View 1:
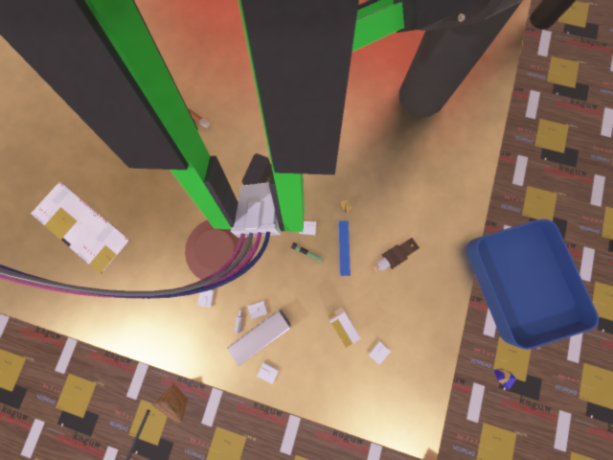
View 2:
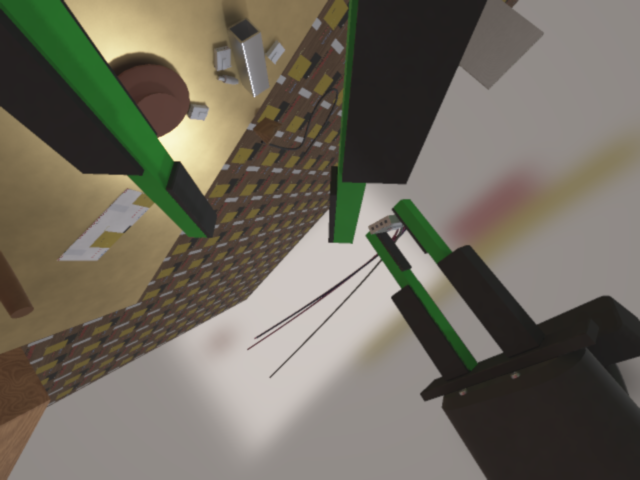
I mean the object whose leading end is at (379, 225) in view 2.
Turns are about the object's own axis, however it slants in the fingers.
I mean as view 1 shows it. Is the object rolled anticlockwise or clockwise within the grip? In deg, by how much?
15° anticlockwise
